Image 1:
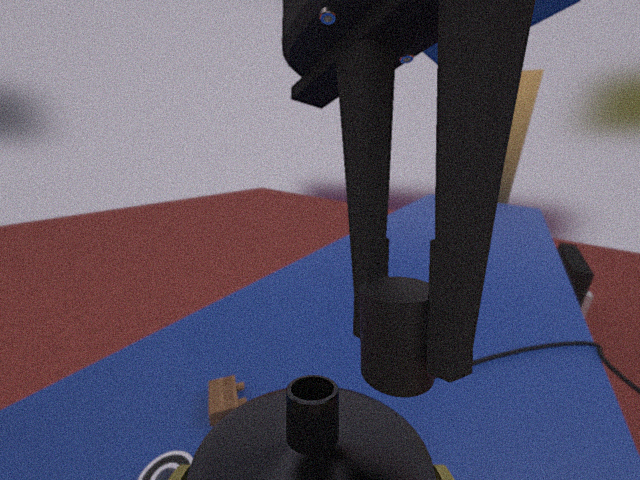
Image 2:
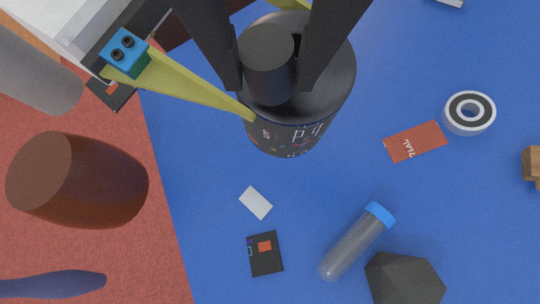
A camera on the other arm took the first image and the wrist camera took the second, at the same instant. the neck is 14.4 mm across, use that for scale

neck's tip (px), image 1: (312, 387)
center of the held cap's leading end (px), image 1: (396, 372)
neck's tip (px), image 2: (296, 45)
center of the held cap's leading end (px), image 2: (272, 85)
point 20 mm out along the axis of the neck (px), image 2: (301, 15)
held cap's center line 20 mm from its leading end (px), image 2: (266, 55)
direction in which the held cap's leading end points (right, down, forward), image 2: [0.10, 0.33, 0.94]
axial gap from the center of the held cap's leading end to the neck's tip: 3.4 mm
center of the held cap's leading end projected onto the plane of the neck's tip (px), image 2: (271, 88)
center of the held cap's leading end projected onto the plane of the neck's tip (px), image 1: (396, 384)
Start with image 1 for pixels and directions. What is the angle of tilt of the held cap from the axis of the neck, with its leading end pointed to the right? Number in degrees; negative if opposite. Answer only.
+1
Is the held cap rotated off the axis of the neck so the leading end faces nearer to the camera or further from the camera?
further
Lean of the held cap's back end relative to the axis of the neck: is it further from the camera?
no
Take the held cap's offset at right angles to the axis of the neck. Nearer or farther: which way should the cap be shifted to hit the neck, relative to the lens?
Nearer
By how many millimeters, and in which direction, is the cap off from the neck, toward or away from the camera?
4.6 mm away from the camera
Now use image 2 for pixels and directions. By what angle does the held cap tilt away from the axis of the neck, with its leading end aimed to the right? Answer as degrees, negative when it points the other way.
+7
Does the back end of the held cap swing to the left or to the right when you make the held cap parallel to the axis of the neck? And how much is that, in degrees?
right, 7 degrees
